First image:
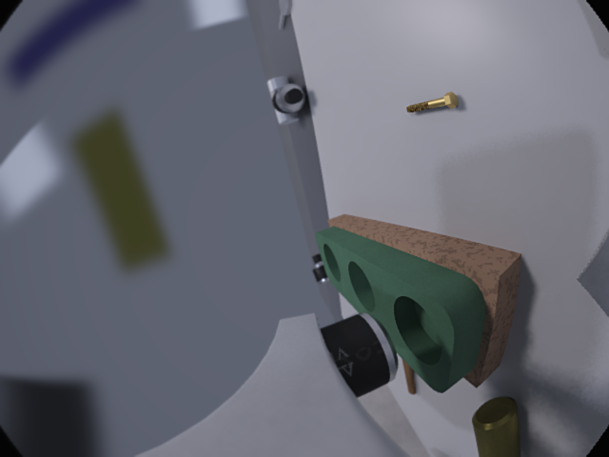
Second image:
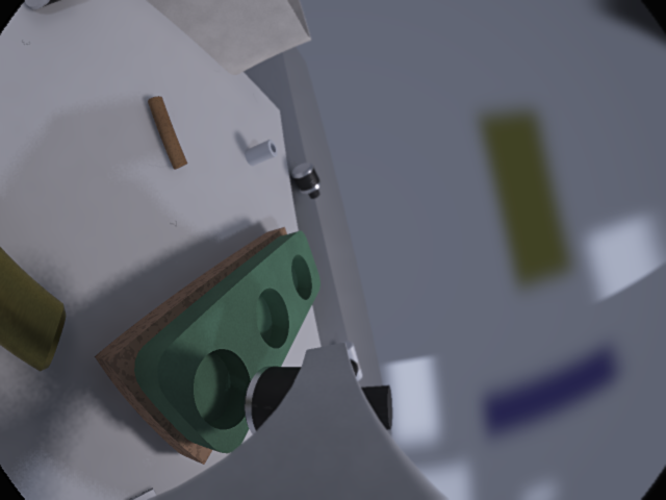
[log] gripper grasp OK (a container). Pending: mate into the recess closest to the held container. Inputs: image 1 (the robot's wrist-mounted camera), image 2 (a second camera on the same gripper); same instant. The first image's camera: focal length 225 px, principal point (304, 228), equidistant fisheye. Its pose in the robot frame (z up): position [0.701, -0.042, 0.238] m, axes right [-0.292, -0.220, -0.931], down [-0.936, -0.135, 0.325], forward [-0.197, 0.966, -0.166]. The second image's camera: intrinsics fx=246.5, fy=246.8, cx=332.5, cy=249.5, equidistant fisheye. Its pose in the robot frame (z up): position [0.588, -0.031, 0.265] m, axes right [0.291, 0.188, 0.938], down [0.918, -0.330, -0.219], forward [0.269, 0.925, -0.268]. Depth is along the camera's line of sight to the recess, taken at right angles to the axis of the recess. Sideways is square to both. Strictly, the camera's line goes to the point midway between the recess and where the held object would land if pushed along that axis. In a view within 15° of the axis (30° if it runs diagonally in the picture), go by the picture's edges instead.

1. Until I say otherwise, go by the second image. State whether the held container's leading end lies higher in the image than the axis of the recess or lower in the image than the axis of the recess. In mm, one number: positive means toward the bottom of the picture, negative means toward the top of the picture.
+3.5
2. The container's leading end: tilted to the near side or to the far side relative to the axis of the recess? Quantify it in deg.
2° to the near side
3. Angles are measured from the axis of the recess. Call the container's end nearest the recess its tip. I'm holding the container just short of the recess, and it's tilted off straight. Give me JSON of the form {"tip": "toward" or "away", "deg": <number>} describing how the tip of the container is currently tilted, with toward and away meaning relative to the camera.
{"tip": "toward", "deg": 2}
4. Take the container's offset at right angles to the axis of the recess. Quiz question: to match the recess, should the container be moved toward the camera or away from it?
Toward it
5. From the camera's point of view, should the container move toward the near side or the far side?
Toward the near side.
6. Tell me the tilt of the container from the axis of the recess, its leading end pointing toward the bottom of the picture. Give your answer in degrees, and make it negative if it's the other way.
-2
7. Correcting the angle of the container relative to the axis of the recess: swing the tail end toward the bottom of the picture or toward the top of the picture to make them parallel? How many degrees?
2° up
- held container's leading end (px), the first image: (380, 344)
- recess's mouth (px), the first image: (415, 331)
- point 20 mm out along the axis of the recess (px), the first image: (367, 358)
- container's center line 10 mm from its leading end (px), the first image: (353, 357)
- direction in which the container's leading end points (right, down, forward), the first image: [0.94, -0.28, 0.18]
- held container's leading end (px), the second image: (264, 404)
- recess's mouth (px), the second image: (225, 389)
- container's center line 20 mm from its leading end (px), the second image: (323, 408)
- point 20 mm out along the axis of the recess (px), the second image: (273, 394)
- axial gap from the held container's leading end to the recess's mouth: 15.0 mm
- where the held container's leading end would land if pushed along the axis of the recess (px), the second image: (230, 399)
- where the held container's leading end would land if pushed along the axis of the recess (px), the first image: (416, 324)
